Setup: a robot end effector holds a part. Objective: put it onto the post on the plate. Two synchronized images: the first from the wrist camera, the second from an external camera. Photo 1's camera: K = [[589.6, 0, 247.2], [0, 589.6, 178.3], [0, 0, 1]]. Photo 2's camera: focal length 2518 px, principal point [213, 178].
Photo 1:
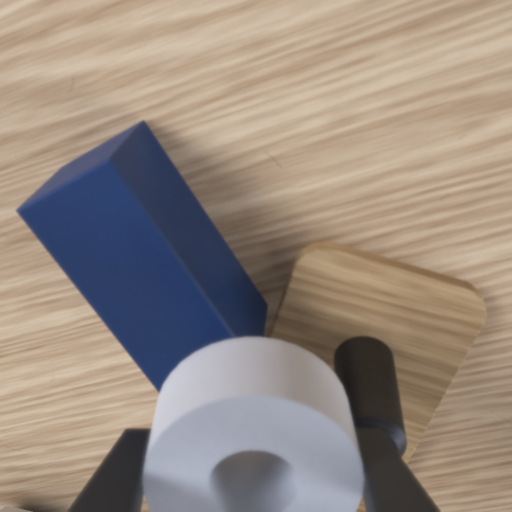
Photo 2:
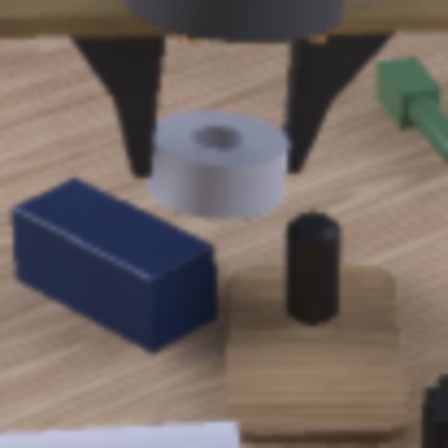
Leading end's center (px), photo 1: [252, 417]
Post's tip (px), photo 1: [371, 450]
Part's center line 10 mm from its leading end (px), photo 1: [252, 457]
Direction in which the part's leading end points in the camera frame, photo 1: [0.00, -0.35, 0.94]
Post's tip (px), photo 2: [313, 221]
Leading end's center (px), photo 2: [214, 191]
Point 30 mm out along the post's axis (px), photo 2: [313, 124]
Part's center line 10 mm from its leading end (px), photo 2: [217, 157]
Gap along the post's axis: 6.4 mm
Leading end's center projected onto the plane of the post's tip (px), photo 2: [215, 211]
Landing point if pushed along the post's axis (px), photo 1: [256, 393]

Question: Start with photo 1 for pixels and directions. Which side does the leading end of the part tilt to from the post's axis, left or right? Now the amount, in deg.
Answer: 7° left

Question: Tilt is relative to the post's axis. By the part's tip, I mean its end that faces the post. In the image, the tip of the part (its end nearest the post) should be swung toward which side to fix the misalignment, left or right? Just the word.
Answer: right

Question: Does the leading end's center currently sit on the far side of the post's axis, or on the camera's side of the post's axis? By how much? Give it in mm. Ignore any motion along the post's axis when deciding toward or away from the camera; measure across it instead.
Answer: 13.5 mm to the camera's side

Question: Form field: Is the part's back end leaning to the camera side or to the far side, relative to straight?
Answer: The back end leans 3° to the camera side.

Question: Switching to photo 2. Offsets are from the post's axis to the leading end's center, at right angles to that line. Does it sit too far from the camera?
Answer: Yes.

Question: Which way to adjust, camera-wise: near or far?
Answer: Near.
